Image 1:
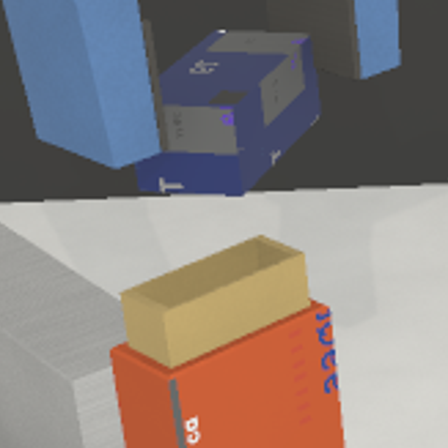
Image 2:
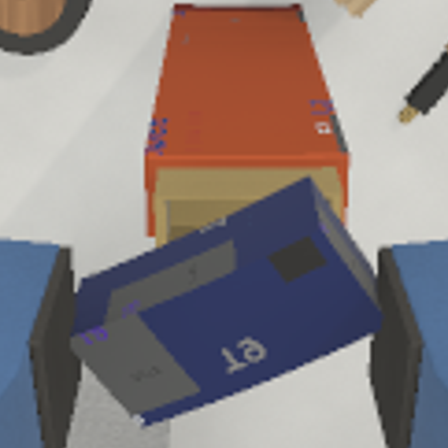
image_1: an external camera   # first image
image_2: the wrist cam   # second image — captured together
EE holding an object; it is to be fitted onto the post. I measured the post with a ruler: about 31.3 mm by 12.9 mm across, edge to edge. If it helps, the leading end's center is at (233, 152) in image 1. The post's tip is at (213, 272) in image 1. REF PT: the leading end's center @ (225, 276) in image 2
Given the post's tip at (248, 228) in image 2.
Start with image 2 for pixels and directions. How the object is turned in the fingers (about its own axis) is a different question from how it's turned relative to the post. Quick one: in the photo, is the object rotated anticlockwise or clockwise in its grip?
It's rotated anticlockwise in its grip.
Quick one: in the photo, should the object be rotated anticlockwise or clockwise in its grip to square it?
It should be rotated clockwise in its grip.
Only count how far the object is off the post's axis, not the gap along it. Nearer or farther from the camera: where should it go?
farther
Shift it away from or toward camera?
Away
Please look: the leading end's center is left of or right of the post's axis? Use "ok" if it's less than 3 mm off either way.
left
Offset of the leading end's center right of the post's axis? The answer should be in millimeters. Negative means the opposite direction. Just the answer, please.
-3.8
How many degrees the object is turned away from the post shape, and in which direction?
30° counterclockwise
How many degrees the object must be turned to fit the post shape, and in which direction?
30° clockwise
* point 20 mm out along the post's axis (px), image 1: (199, 169)
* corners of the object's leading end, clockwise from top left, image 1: (139, 191), (225, 112), (321, 116), (243, 197)
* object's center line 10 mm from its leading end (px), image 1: (226, 98)
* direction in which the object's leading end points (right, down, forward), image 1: [0.06, 0.90, 0.44]
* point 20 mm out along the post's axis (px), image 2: (252, 292)
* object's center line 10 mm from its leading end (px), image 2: (226, 315)
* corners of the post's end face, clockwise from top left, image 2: (154, 195), (343, 194), (340, 256), (155, 257)
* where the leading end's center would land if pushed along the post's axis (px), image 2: (225, 203)
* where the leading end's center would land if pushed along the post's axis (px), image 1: (249, 272)
